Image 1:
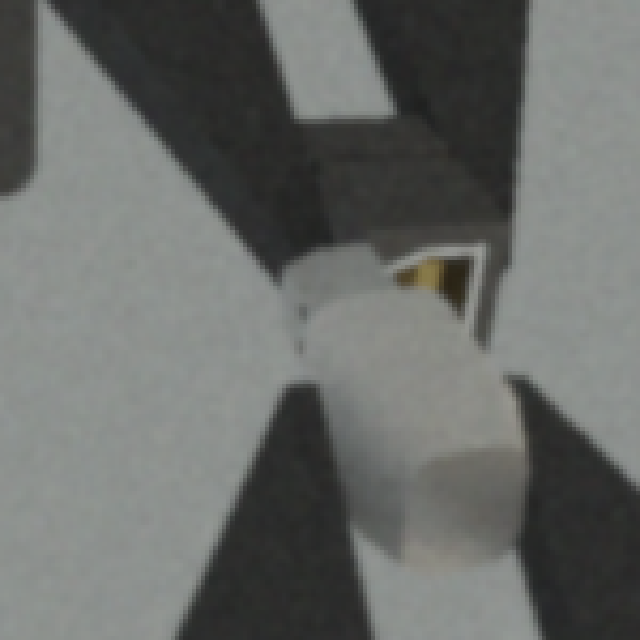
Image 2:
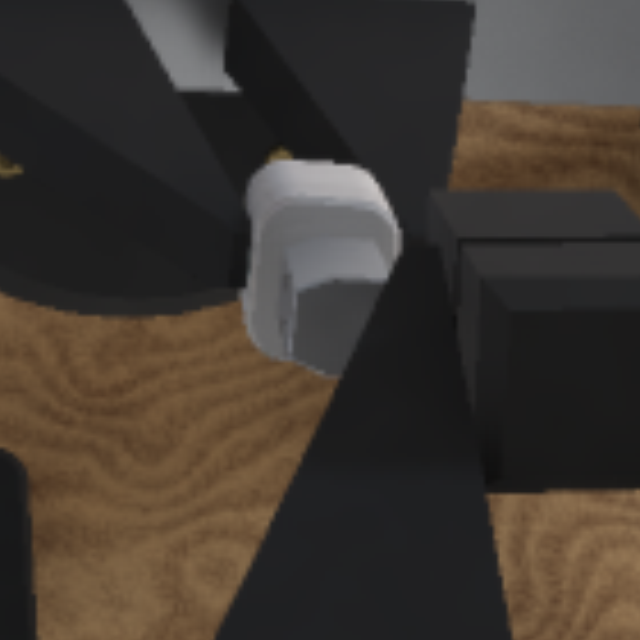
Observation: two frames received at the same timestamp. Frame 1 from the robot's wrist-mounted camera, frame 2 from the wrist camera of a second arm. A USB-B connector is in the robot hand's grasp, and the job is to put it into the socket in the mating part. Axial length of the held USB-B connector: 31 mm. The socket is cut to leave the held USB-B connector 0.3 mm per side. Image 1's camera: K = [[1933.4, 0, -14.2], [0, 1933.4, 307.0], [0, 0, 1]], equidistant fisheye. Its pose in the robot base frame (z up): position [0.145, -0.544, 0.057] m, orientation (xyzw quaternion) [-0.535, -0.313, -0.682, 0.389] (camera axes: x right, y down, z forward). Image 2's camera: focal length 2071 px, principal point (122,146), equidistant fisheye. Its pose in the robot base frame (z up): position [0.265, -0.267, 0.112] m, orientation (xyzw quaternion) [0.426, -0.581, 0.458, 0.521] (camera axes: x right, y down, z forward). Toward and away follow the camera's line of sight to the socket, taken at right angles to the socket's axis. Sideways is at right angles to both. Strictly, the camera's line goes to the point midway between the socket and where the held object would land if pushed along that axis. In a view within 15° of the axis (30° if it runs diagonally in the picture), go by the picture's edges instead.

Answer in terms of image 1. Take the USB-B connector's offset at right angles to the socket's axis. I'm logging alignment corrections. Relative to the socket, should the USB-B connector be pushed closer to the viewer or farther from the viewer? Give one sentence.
It should be pushed farther from the viewer.

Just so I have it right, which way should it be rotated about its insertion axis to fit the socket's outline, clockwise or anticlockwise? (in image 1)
Clockwise

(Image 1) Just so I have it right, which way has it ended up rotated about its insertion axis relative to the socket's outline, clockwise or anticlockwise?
Anticlockwise

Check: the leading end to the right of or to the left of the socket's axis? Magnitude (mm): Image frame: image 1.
Left, 7.0 mm

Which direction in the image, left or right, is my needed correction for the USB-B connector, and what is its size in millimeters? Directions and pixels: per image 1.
Right, 7.0 mm

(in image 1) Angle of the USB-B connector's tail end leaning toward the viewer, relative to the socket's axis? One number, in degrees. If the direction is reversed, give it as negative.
0.0

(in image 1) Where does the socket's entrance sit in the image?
(428,298)

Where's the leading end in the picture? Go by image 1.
(323,290)

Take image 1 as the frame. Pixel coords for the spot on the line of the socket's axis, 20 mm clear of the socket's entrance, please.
(519,423)

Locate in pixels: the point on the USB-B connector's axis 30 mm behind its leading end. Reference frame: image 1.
(458,502)

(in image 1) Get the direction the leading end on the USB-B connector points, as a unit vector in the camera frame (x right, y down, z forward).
[-0.18, -0.50, 0.85]

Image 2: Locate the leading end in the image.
(338,327)

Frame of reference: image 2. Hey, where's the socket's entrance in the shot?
(517,285)

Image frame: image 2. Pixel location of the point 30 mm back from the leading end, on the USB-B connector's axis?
(305,226)

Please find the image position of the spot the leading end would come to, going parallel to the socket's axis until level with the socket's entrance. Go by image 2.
(346,350)

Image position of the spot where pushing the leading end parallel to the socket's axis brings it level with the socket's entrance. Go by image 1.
(302,258)
